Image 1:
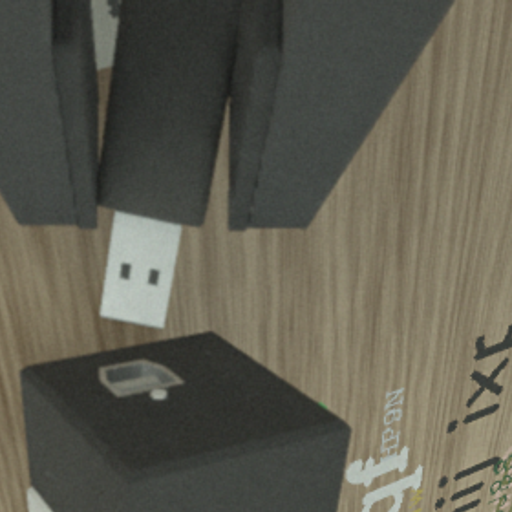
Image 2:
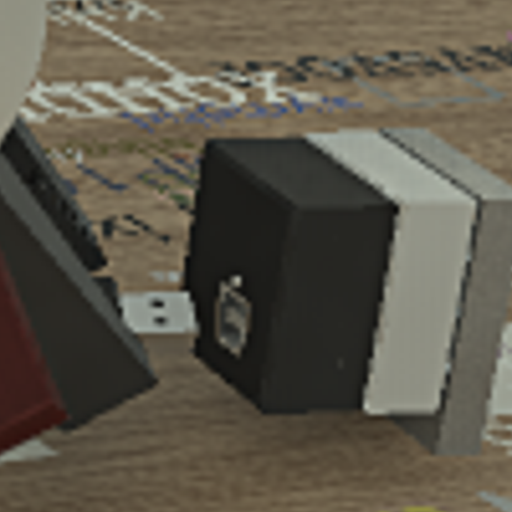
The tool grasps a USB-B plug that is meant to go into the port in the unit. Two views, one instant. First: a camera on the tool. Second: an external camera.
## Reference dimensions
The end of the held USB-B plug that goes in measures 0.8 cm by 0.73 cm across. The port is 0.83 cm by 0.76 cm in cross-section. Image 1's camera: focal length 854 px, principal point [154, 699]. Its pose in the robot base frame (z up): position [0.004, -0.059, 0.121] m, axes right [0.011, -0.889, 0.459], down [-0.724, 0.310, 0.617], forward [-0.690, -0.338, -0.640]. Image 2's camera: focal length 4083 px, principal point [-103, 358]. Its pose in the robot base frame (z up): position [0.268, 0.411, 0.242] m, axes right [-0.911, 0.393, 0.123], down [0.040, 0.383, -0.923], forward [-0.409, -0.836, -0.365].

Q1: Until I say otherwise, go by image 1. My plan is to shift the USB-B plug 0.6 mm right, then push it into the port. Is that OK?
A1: Not yet. Swing the USB-B plug's rear end 10° left and 11° to the near side, pivoting on its tip. Turn it 28° counterclockwise, as seen from its rear end. Then make that move, and slide it straight in.
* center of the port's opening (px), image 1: [136, 376]
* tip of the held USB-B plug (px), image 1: [131, 318]
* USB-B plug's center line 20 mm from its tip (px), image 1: [161, 137]
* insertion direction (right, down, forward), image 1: [-0.01, 0.72, 0.69]
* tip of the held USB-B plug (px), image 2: [190, 326]
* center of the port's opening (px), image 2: [232, 320]
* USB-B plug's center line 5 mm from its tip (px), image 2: [159, 327]
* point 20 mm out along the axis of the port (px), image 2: [119, 325]
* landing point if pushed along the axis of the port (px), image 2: [232, 324]
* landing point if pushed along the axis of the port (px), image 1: [132, 375]
